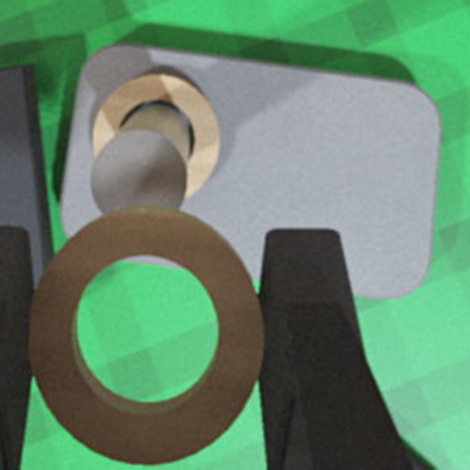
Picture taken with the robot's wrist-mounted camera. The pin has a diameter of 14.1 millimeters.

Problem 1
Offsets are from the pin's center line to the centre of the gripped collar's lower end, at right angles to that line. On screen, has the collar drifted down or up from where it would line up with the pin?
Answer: Down
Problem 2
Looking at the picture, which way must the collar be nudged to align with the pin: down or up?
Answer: Up
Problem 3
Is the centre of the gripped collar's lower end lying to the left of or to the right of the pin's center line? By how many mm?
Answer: 2.4 mm right
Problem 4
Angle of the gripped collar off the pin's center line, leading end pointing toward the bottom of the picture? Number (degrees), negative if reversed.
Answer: 2
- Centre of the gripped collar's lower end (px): [147, 324]
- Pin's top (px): [138, 180]
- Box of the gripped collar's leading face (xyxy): [34, 204, 261, 450]
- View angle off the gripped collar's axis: 15 degrees
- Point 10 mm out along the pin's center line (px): [134, 191]
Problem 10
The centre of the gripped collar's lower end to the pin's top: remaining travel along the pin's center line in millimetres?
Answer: Can't tell exactly from nearly end-on: about 9 to 23 mm. A look from the side would settle it.
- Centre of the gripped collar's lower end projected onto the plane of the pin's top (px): [155, 277]
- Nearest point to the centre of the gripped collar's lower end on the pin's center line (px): [128, 206]
